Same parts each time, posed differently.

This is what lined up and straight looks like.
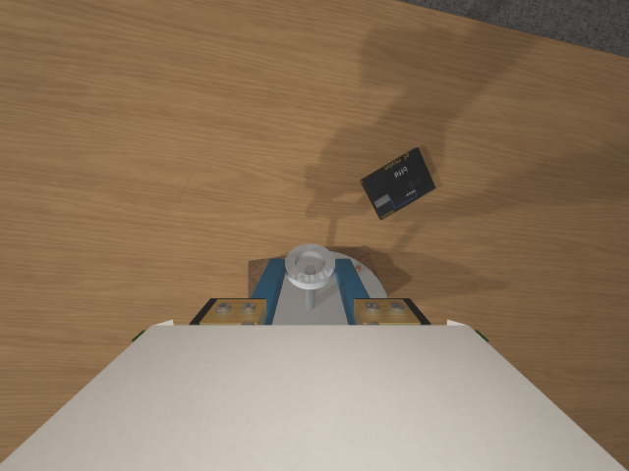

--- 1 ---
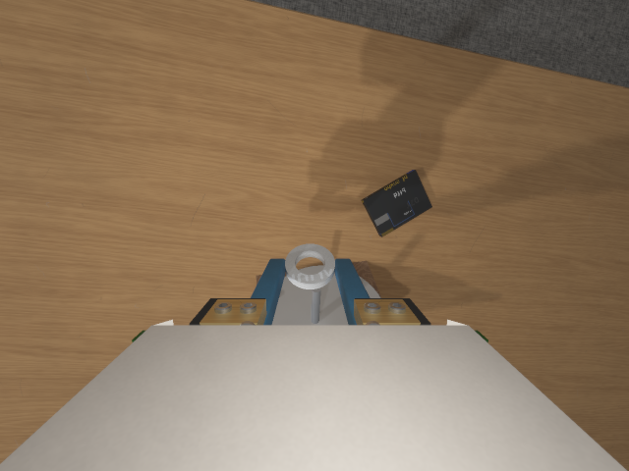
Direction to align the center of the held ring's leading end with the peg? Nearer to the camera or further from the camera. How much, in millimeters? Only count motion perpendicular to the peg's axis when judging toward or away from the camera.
Further, 0.2 mm
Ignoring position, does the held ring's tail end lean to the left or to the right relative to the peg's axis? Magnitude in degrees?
0°
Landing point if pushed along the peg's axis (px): (310, 288)
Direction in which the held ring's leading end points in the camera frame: [0.00, 0.71, 0.70]

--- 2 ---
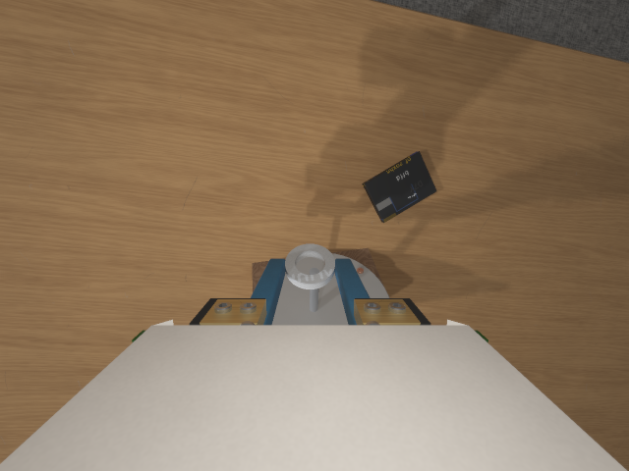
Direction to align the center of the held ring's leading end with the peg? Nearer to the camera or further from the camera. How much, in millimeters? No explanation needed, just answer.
Further, 0.8 mm
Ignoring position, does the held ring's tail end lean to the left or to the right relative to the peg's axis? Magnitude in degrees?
0°
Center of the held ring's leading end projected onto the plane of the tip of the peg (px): (310, 272)
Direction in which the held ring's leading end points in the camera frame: [0.00, 0.71, 0.70]

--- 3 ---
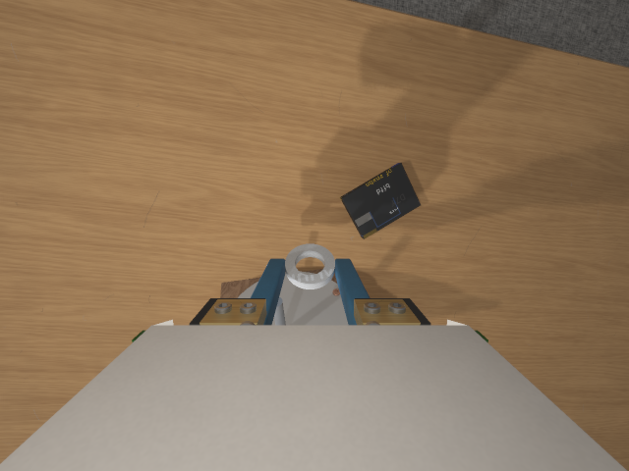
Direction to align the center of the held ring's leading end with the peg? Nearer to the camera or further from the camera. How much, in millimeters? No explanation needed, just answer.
Nearer, 19.0 mm
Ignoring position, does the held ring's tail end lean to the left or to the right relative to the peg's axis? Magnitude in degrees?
0°
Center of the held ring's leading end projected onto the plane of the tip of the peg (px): (310, 271)
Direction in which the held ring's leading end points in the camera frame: [0.00, 0.71, 0.70]

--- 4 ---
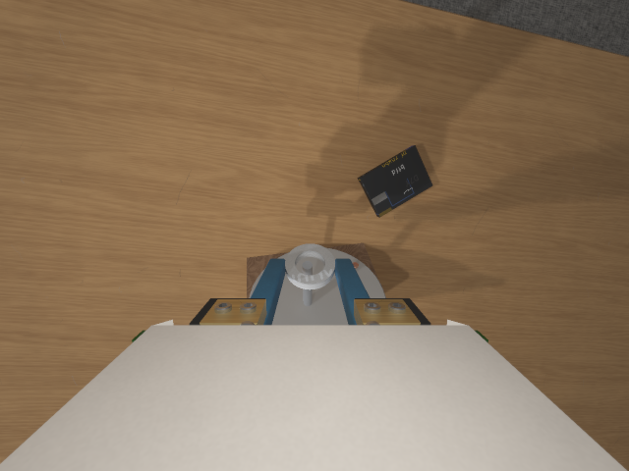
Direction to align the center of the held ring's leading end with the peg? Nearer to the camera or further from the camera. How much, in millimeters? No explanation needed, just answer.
Further, 3.0 mm
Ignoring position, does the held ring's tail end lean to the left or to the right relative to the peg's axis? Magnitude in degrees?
0°
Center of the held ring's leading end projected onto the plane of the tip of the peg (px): (310, 268)
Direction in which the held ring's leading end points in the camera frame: [0.00, 0.70, 0.71]

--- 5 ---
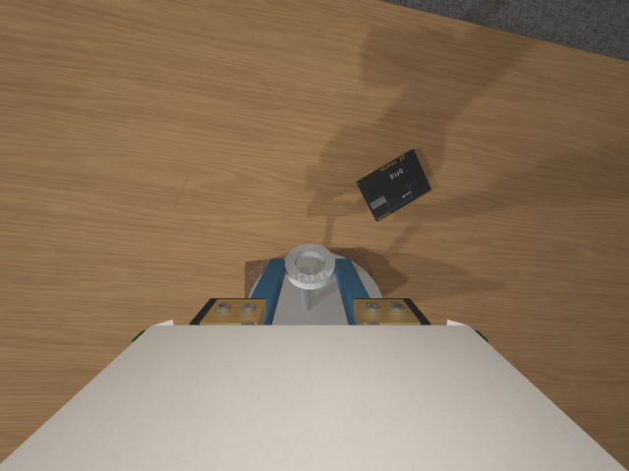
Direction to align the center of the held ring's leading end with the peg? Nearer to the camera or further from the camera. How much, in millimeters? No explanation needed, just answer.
Further, 0.2 mm
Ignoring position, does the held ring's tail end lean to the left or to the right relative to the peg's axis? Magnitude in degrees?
0°
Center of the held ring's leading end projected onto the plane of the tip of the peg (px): (310, 270)
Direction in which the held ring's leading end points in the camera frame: [0.00, 0.71, 0.70]

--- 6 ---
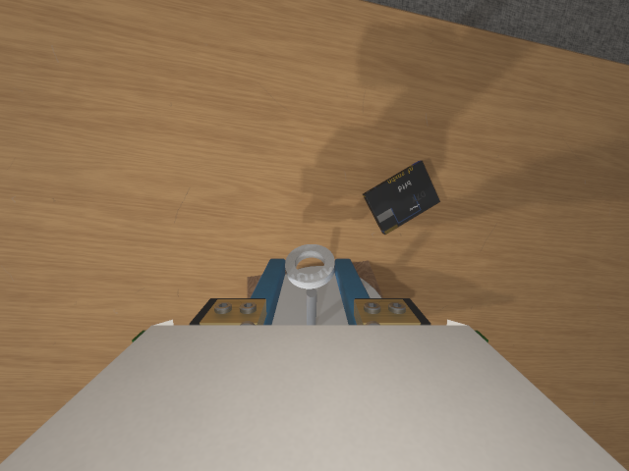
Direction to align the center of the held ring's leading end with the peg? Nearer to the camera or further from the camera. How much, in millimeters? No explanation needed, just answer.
Nearer, 13.8 mm
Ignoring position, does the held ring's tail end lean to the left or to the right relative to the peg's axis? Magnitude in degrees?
Left, 5°
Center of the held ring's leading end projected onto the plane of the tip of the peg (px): (310, 273)
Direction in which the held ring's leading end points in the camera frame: [0.08, 0.74, 0.67]
